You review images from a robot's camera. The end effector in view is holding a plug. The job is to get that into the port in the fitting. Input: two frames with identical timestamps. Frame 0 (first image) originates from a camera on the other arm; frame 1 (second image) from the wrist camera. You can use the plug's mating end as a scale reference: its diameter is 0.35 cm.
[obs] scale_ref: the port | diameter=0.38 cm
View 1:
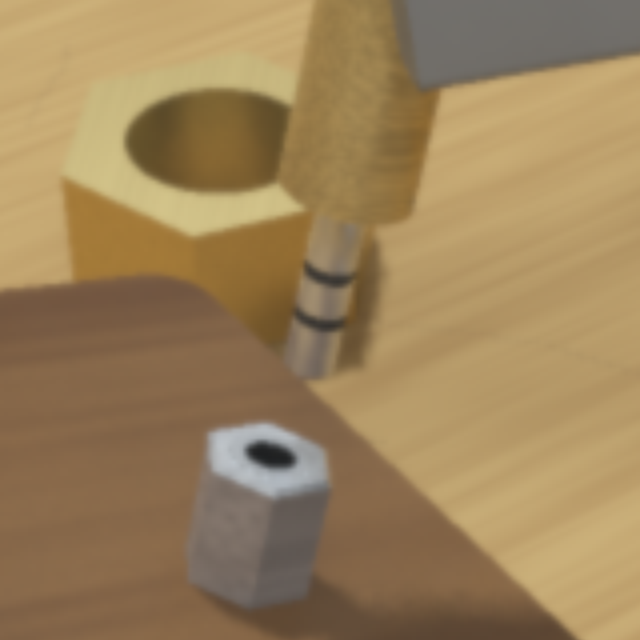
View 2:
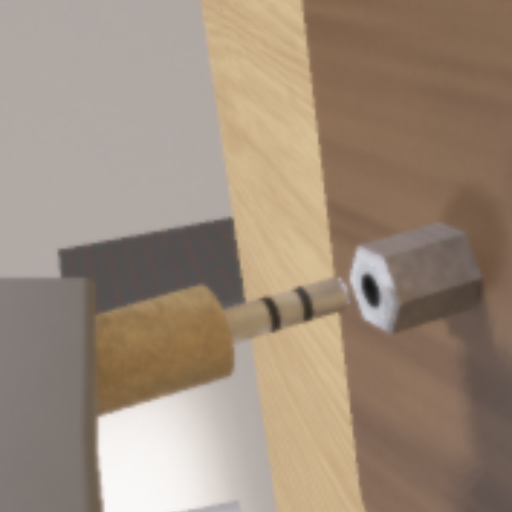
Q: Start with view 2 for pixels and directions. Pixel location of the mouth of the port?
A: (371, 290)
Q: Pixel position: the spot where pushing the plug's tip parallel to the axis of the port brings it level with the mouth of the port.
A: (387, 279)
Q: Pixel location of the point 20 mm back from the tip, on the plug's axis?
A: (156, 348)
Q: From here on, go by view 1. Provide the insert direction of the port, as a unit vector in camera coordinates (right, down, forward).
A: [-0.28, 0.76, 0.58]
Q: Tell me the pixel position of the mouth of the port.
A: (271, 455)
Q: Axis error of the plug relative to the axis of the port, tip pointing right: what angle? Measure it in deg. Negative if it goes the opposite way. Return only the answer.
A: 0
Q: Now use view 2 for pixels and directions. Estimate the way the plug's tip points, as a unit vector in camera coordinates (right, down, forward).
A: [0.94, -0.27, 0.22]
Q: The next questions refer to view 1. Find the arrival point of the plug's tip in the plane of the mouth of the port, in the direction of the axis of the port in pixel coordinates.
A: (294, 431)
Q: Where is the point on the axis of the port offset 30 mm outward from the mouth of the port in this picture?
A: (356, 59)
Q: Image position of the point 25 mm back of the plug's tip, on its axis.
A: (379, 40)
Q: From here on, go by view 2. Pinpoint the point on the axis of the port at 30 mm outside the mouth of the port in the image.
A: (99, 373)
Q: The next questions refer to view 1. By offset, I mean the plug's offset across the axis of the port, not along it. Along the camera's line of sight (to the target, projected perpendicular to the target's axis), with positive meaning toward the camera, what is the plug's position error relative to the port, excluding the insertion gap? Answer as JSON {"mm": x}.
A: {"mm": -4.1}
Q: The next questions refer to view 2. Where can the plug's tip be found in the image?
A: (342, 292)
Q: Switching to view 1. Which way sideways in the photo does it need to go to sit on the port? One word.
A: left
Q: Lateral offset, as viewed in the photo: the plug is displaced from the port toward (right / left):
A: Right
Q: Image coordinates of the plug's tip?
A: (307, 371)
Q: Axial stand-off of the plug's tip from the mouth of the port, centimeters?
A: 0.50 cm
